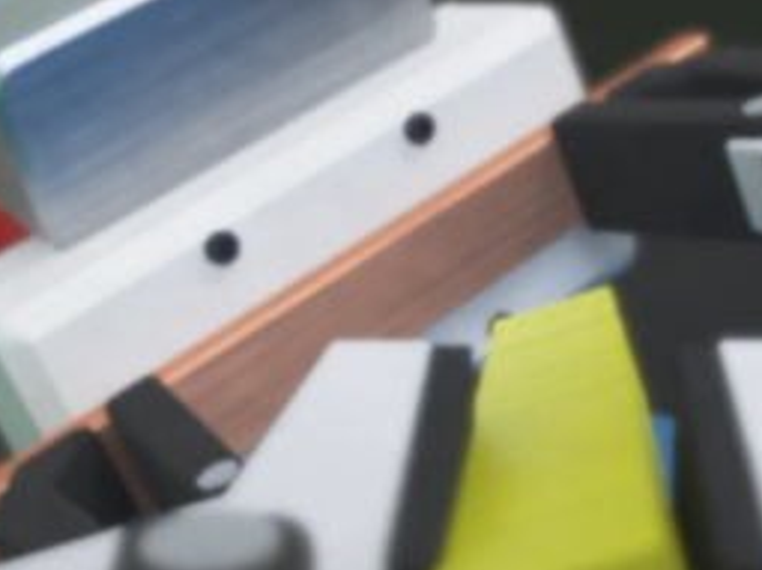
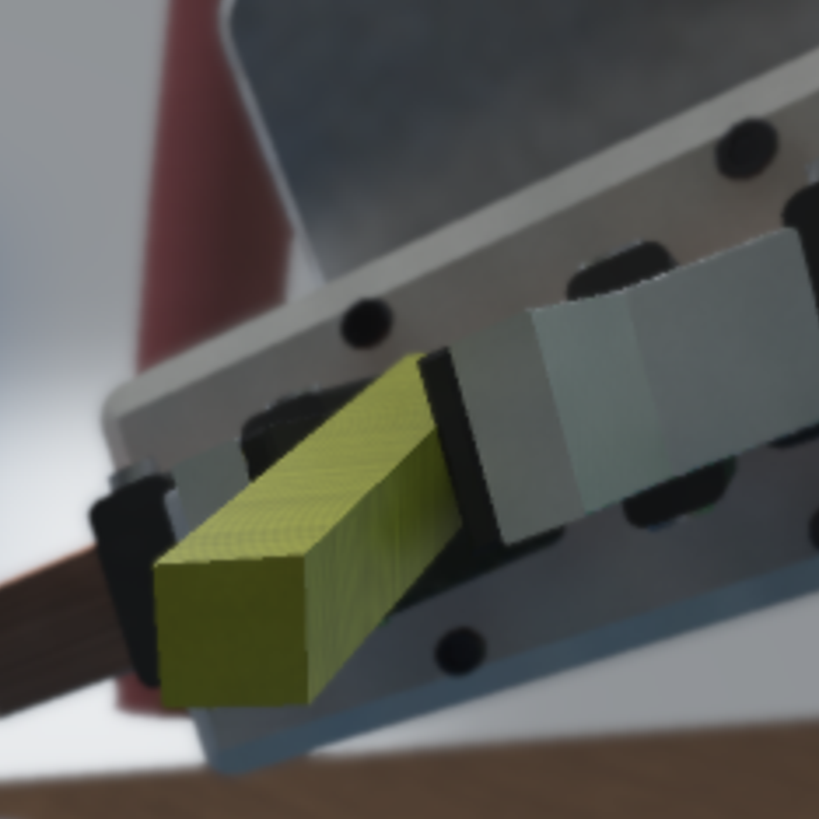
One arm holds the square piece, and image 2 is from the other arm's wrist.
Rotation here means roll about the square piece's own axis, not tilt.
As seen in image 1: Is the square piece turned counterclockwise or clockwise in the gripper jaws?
counterclockwise
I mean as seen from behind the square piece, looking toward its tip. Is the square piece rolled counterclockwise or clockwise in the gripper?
counterclockwise
